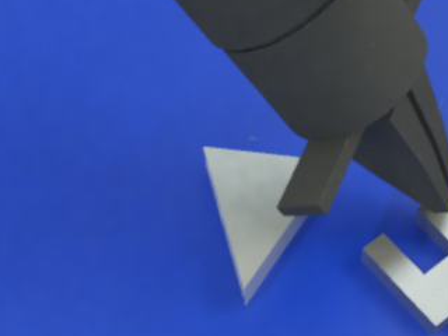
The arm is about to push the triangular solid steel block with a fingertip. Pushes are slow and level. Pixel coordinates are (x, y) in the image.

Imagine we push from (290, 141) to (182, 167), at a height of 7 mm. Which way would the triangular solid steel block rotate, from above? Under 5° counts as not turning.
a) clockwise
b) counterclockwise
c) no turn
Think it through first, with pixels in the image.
In the image, it goes mostly left.
The center of mass is at (261, 205).
The push's line passes above the center of mass.
Pushing left, above the center of mass, turns it counterclockwise.
Answer: b
